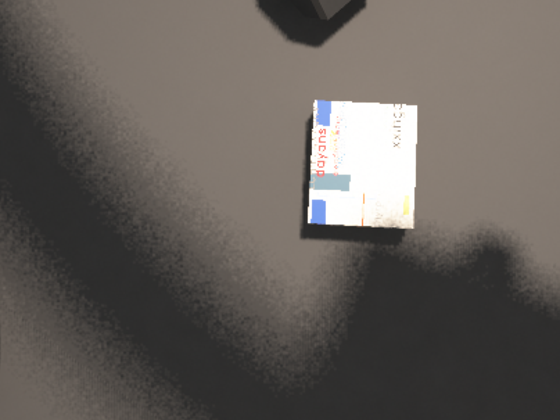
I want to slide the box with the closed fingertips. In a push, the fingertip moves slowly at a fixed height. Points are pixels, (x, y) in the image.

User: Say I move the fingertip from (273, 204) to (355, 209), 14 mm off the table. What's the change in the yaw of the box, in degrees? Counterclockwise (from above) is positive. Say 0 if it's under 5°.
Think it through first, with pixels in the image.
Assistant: In the image, it goes mostly right.
The center of mass is at (361, 166).
The push's line passes below the center of mass.
Pushing right, below the center of mass, turns it counterclockwise.
Answer: 35
